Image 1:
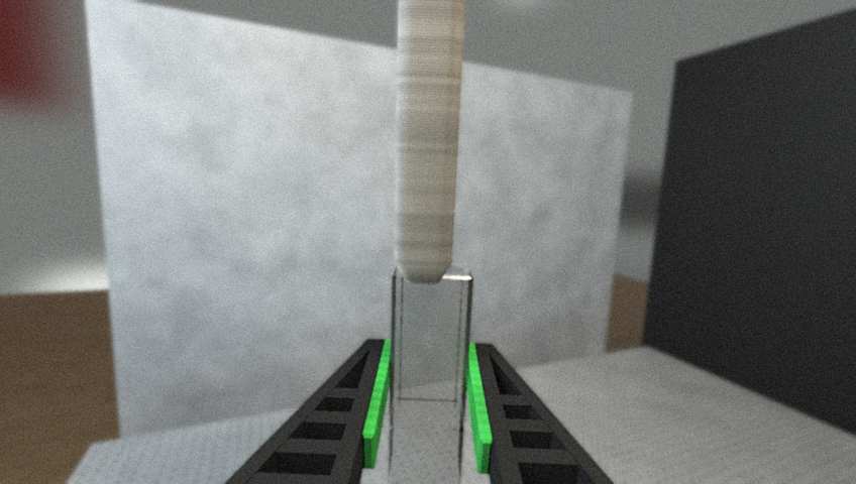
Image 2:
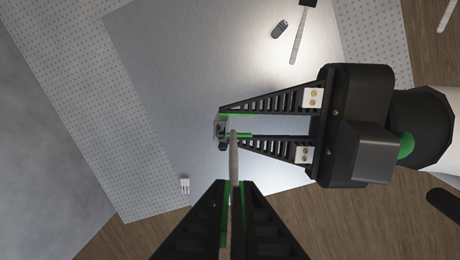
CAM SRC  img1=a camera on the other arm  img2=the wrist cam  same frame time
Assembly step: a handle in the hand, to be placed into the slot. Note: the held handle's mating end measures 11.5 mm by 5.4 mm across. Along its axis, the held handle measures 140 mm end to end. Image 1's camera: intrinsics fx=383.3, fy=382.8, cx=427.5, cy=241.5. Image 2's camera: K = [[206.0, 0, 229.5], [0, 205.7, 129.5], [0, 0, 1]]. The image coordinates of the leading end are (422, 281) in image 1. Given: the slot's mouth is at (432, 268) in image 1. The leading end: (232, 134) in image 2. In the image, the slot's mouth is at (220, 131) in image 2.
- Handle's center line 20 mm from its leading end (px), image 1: (425, 179)
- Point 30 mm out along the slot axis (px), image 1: (438, 130)
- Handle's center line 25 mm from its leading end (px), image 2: (233, 145)
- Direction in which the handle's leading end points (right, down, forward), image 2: [0.01, -0.28, 0.96]
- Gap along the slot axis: 0.2 mm
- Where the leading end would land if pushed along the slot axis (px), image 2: (232, 134)
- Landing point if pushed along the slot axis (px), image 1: (422, 282)

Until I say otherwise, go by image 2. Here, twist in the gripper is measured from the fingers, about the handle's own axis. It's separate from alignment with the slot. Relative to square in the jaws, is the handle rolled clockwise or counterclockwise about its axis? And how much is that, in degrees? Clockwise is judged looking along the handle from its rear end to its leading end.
0.0°

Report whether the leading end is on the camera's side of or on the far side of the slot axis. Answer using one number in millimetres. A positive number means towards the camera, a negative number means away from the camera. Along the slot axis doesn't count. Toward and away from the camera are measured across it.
-1.2

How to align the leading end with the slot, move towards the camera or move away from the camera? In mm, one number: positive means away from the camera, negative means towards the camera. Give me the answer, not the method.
-1.2
